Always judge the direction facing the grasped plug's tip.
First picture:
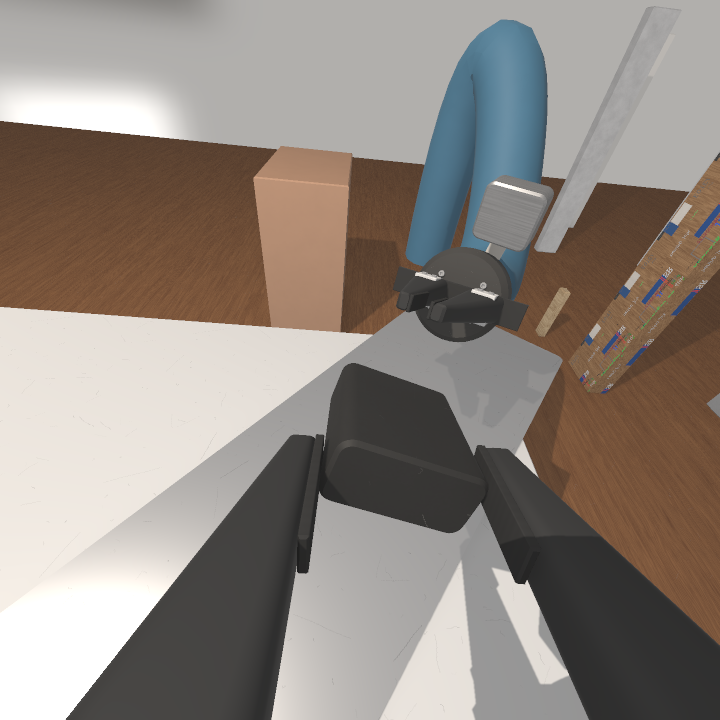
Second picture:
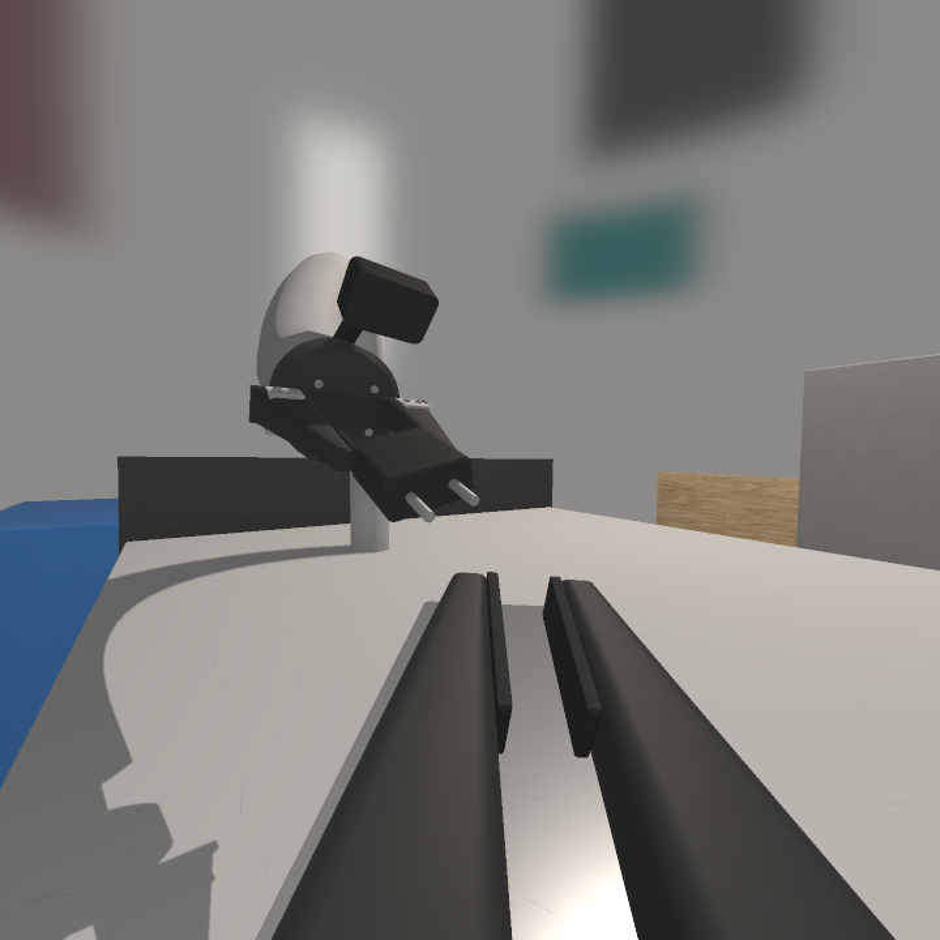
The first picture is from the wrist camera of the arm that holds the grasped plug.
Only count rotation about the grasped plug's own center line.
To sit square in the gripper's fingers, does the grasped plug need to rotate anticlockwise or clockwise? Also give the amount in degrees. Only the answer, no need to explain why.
16 degrees clockwise
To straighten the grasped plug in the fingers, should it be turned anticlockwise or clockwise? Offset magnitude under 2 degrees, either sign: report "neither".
clockwise
